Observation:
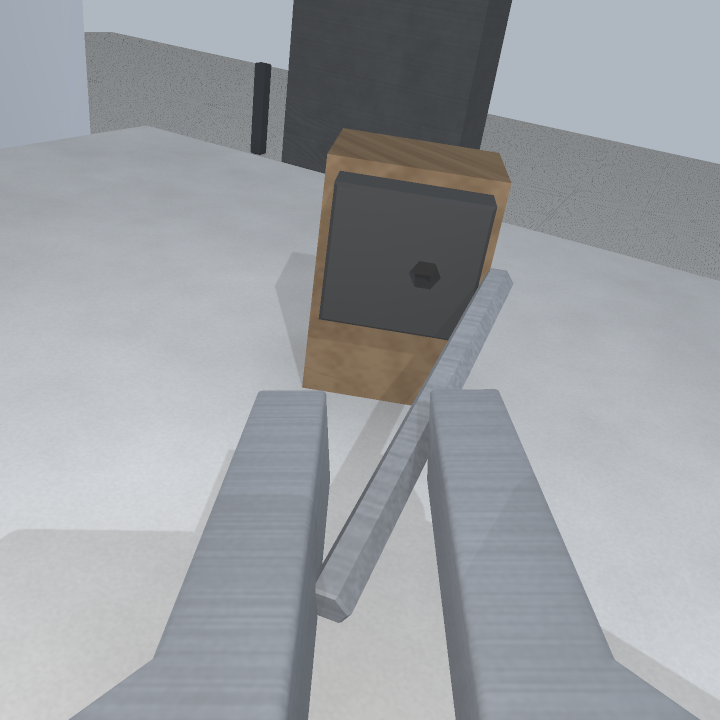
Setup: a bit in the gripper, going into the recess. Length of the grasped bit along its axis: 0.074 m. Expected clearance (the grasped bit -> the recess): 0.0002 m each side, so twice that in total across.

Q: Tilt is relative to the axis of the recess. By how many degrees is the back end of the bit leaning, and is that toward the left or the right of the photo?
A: 20°, toward the left.

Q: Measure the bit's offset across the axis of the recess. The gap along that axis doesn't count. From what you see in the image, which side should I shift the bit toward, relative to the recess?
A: The left

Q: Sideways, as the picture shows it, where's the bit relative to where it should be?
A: Too far right

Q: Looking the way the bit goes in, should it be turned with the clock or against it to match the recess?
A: With it

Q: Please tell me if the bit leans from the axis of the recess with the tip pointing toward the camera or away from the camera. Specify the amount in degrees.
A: Toward, 6 degrees

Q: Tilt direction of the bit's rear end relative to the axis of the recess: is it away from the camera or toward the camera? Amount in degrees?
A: Away, 6 degrees
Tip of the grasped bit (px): (498, 280)
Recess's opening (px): (424, 275)
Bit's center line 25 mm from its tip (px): (458, 356)
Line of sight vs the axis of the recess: 22 degrees
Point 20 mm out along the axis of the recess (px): (423, 319)
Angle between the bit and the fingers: 26 degrees
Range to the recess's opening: 13.3 cm
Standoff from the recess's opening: 4 mm
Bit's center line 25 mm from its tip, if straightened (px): (512, 341)
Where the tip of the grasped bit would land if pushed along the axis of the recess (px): (497, 273)
